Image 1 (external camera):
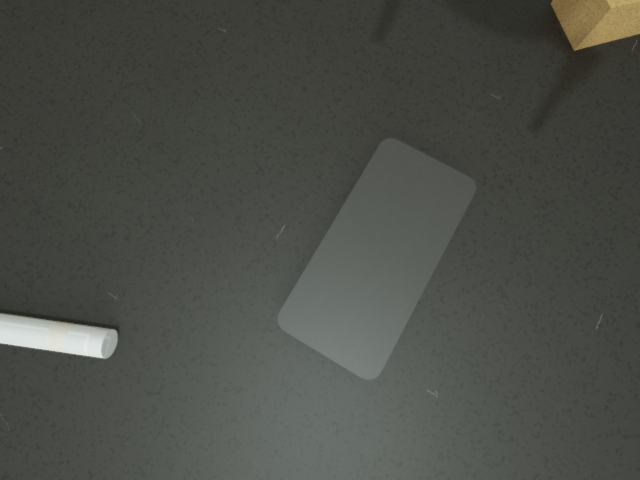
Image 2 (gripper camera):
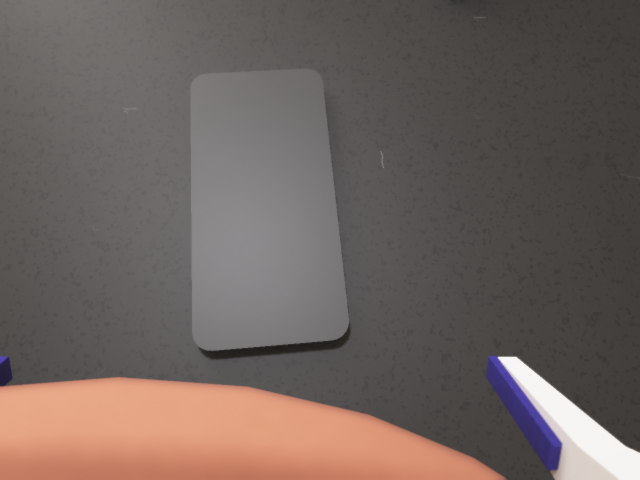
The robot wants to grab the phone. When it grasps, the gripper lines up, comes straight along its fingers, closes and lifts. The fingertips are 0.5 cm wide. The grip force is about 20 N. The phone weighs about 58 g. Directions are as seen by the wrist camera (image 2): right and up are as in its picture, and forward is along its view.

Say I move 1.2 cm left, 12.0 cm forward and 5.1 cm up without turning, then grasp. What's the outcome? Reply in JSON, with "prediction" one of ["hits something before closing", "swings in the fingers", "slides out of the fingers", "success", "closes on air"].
{"prediction": "slides out of the fingers"}
